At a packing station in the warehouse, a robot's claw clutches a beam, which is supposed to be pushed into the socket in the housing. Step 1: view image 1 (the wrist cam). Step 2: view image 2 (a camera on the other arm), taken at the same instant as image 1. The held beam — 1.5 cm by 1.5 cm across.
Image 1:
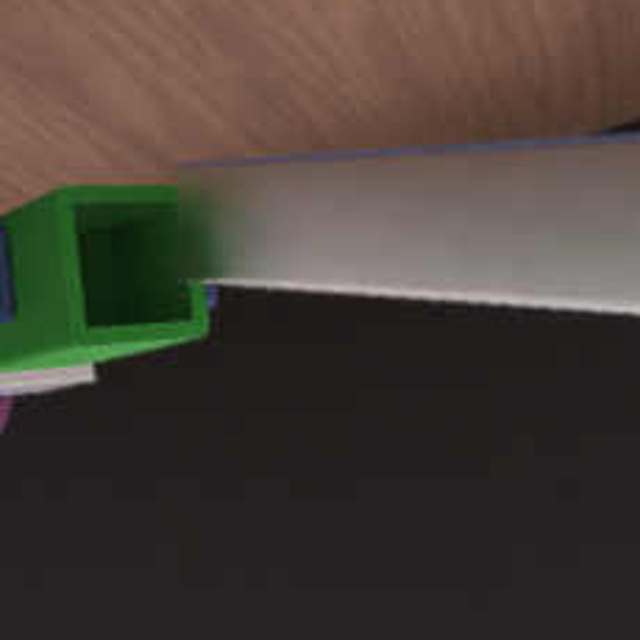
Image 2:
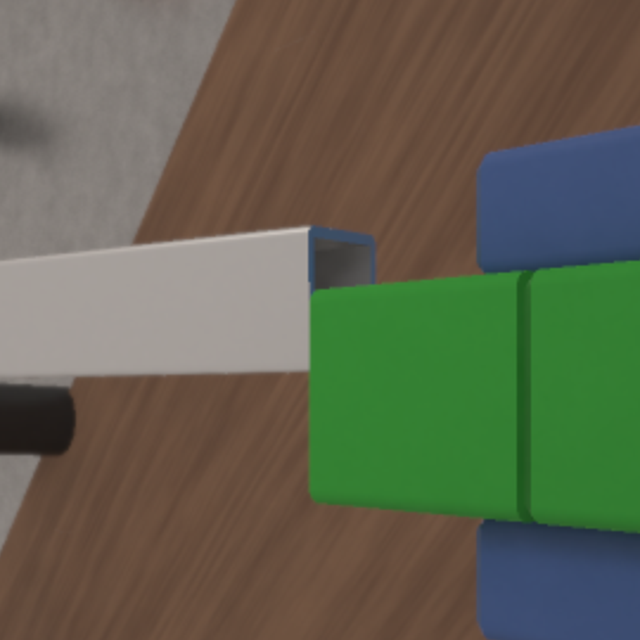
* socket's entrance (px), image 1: (134, 262)
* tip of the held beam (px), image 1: (225, 222)
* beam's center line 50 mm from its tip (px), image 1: (505, 222)
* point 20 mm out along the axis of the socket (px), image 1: (217, 233)
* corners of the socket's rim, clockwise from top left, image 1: (71, 202), (179, 201), (194, 320), (86, 328)
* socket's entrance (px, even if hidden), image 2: (377, 396)
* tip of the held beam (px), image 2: (344, 301)
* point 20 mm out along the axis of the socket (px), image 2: (229, 396)
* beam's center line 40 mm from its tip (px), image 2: (57, 319)
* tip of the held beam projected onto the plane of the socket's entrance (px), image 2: (400, 296)
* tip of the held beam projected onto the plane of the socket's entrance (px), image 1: (197, 232)
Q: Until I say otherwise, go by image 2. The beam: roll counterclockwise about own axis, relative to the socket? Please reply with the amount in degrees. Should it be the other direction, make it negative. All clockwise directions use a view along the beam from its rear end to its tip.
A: -1
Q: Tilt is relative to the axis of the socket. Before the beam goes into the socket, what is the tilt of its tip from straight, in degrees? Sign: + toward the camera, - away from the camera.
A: -11°
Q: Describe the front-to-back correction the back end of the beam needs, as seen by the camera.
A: Leaning away from the camera
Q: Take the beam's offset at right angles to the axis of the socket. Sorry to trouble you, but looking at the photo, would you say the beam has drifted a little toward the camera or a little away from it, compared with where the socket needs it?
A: away
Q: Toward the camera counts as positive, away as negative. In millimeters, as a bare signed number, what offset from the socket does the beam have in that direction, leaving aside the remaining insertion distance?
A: -4.2
